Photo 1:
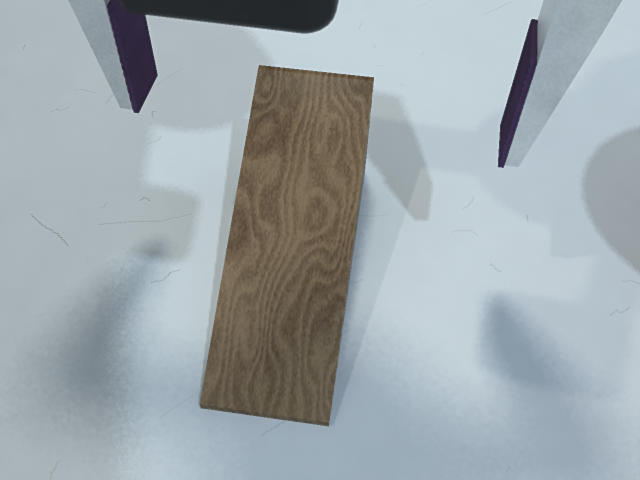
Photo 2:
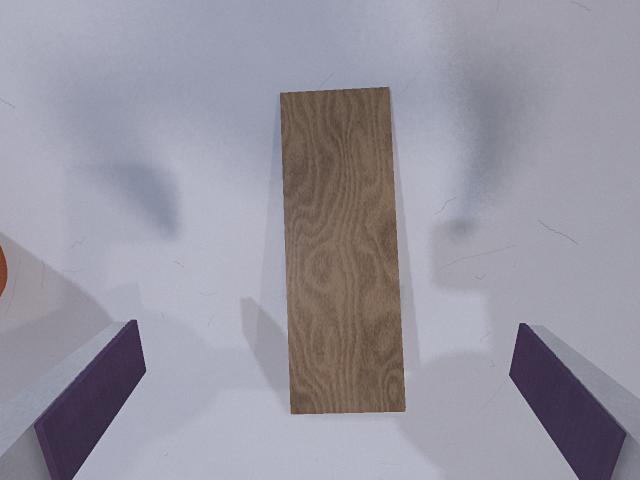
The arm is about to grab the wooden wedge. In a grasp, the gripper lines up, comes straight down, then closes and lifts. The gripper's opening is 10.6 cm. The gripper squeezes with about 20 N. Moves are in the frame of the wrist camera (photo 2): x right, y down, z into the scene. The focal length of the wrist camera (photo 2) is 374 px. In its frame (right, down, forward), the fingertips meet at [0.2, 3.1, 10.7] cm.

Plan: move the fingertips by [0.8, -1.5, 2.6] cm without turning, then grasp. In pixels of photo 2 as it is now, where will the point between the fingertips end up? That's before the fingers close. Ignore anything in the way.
[346, 283]

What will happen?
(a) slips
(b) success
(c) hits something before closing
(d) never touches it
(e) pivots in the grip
b
